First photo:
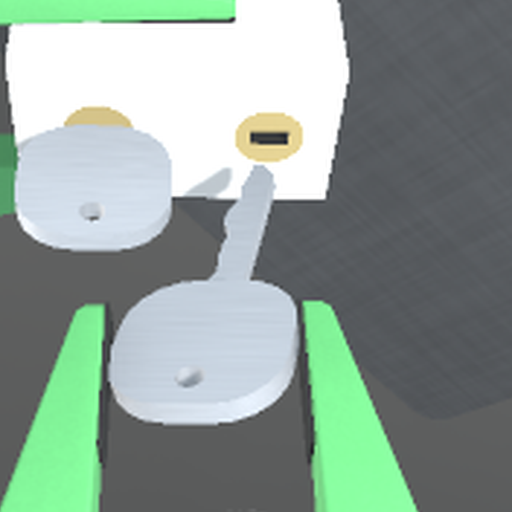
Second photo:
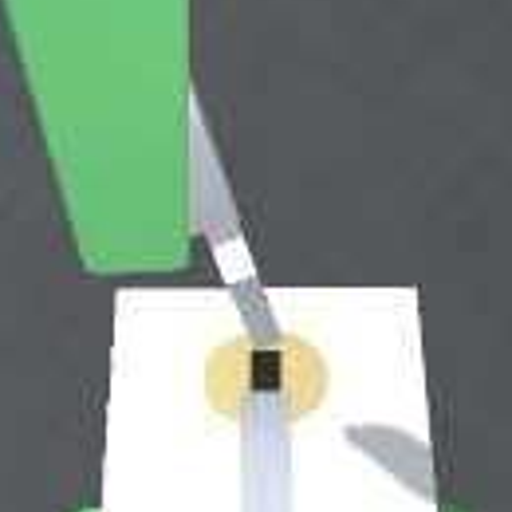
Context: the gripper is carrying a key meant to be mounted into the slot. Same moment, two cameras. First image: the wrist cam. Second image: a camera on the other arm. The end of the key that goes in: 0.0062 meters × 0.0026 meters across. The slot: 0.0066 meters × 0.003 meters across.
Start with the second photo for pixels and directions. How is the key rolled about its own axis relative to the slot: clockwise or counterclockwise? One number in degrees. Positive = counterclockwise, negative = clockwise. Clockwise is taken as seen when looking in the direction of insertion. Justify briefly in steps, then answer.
Across its leading end, its midline runs from (253, 342) to (280, 333)
Matched to the slot, that would run from (252, 339) to (280, 336)
So it's rolled about 15° counterclockwise
Answer: 15

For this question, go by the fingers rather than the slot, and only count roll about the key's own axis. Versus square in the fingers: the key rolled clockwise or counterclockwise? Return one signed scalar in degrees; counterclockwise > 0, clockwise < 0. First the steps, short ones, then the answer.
Across its leading end, its midline runs from (253, 342) to (280, 333)
Square in the fingers, that would run from (253, 340) to (280, 335)
So it's rolled about 11° counterclockwise
Answer: 11

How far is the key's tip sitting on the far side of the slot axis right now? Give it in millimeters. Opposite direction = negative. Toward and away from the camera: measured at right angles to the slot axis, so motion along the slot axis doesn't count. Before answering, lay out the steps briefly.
The second photo: leading end at (266, 337), slot at (265, 377)
The first photo: leading end at (259, 171), slot at (269, 137)
Let g be the gap along the axis, d the offset away from the second photo's camera, and s the offset to the right in the second photo
s ≈ 0.1 mm
In the second photo it looks 3.6 mm out along the axis: 0.63 g + 0.78 d = 3.6
In the first photo it looks -2.0 mm across the axis (right is positive): 0.99 d - 0.15 s = -2.0
Solving: g = 8.2 mm, d = -2.0 mm
Answer: -2.0

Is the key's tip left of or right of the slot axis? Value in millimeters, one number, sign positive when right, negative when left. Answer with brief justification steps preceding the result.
Leading end at (266, 337), slot at (265, 377)
Gap along the axis ≈ 8.1 mm
Pushed straight in, it lands at (267, 393)
Its miss has a component of 1.5 px right
Scale that way ≈ 10.47 px/mm
Offset = 1.5 / 10.47 = 0.1 mm
Answer: 0.1

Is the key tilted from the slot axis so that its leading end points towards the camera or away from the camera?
away

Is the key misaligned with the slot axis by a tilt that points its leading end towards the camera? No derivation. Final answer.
no

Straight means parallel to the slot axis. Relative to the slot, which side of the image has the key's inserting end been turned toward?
Right

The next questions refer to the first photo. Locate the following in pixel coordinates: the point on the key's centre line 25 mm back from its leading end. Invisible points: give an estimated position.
(231, 262)

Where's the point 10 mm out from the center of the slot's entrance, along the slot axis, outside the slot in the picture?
(272, 178)

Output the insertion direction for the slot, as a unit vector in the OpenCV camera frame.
[-0.05, -0.78, 0.63]

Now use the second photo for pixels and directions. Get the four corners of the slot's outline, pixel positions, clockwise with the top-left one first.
(249, 351), (281, 351), (282, 404), (250, 405)

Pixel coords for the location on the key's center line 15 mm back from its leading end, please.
(232, 254)

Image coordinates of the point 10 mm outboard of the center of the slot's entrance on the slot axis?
(264, 307)

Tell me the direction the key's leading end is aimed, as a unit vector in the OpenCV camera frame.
[0.14, 0.36, 0.92]

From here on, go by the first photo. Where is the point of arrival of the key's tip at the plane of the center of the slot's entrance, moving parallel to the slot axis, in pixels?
(257, 138)
